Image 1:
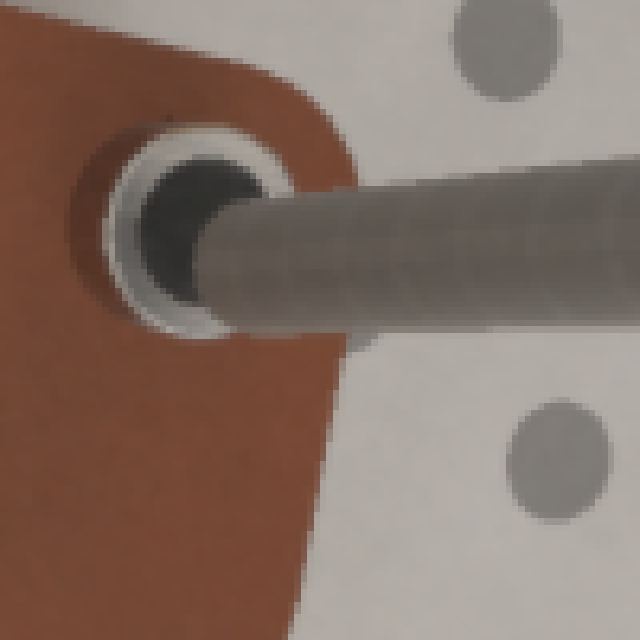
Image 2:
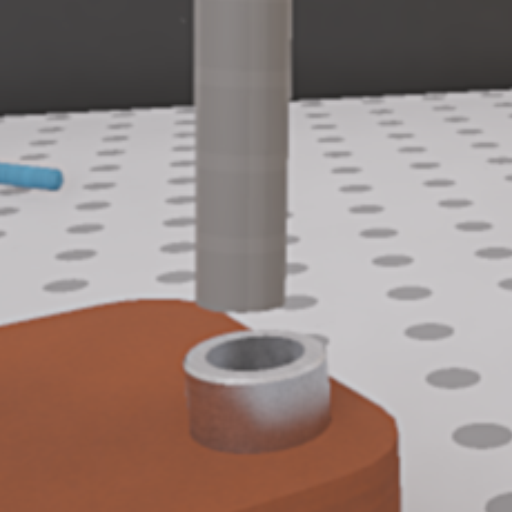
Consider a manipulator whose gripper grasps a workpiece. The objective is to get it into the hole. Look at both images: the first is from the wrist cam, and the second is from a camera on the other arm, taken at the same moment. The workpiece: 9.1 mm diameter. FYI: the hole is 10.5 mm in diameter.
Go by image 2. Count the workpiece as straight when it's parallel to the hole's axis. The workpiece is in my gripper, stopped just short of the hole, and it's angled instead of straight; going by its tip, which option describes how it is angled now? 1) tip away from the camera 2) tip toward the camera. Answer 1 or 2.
2
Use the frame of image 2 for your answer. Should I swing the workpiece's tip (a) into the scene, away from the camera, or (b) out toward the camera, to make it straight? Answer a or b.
a
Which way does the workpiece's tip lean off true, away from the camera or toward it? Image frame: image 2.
Toward
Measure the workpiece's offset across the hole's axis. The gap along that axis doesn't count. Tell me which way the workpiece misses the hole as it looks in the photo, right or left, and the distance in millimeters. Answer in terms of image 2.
Left, 1.1 millimeters
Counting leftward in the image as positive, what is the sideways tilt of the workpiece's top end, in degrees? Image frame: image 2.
-5°
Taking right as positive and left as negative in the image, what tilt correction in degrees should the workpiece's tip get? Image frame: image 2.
5°
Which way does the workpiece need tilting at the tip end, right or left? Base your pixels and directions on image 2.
Right
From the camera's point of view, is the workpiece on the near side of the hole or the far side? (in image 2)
The near side.
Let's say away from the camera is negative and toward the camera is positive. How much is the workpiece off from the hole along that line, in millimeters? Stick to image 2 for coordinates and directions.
+1.9 mm
